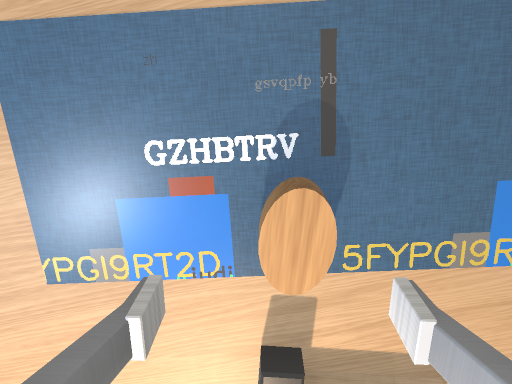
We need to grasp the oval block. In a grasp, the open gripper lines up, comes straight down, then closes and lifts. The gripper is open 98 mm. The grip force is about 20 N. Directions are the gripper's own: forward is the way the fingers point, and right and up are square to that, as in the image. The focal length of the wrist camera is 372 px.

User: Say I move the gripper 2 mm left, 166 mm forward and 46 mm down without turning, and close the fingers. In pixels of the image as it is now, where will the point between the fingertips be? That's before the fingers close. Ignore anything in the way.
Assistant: (267, 234)

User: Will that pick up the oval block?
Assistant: No.
